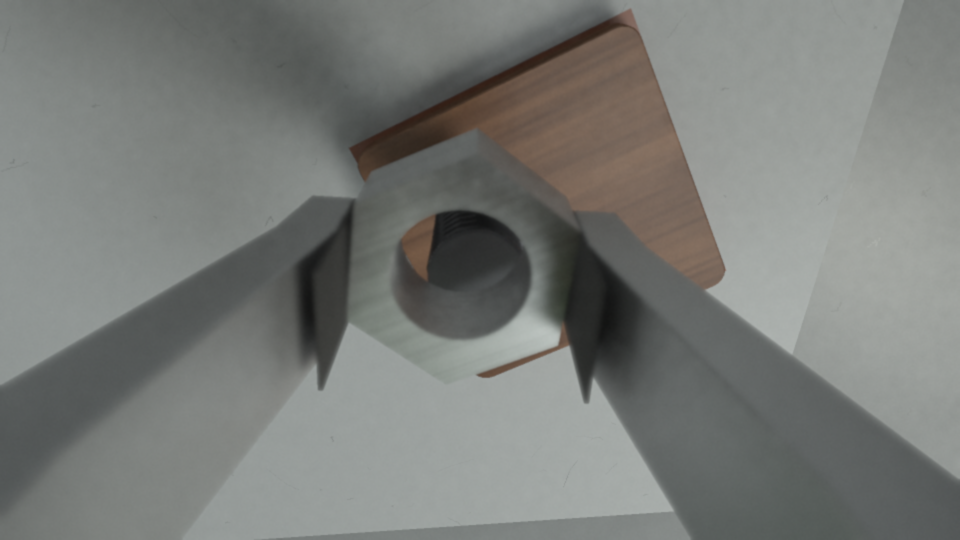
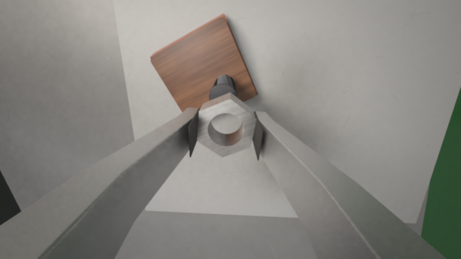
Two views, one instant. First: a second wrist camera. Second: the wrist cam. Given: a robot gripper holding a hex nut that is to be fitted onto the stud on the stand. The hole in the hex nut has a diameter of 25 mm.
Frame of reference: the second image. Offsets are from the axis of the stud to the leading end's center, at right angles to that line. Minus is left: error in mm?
4.5 mm
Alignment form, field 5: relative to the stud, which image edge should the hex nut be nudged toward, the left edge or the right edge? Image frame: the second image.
Left edge
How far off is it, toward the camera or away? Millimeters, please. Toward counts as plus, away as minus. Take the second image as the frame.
-14.3 mm
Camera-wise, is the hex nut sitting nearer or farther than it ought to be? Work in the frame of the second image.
farther
